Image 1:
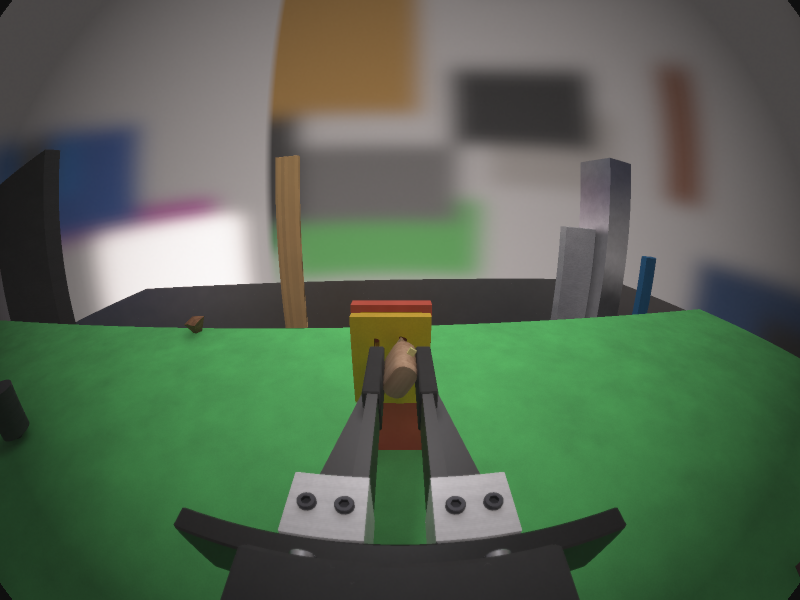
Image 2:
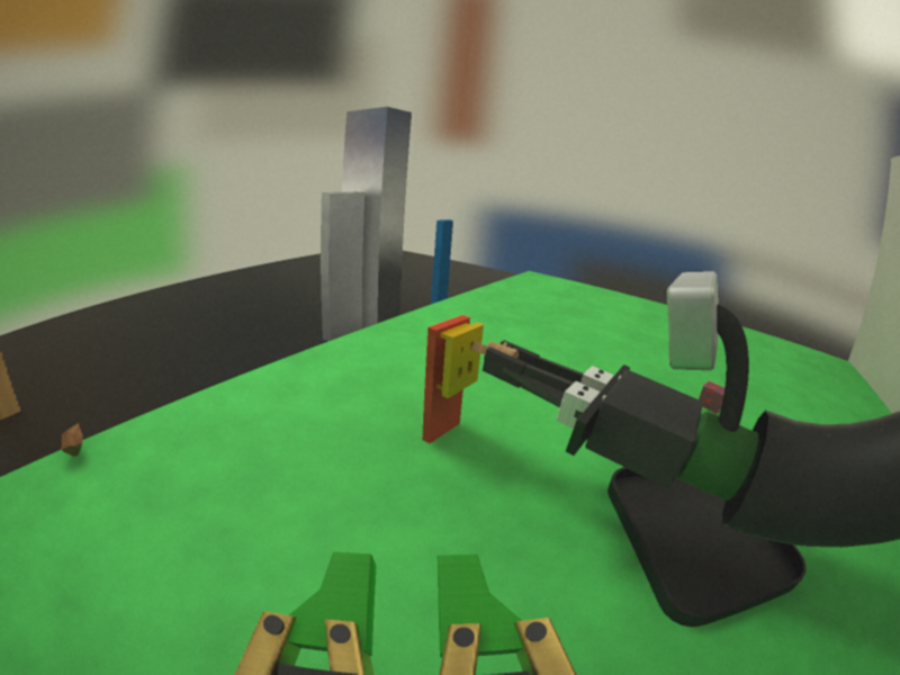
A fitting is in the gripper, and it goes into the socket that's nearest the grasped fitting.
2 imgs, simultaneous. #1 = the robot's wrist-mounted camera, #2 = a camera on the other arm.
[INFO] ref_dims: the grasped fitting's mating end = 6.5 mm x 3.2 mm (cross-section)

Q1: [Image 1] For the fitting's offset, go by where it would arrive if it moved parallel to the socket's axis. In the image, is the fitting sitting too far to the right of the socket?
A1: No

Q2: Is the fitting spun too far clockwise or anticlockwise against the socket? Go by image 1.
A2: clockwise

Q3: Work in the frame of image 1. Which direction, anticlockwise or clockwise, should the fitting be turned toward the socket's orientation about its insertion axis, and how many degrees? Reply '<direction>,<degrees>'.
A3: anticlockwise,31.3

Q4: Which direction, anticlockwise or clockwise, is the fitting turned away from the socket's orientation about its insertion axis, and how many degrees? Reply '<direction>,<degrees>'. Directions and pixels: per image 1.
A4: clockwise,31.3
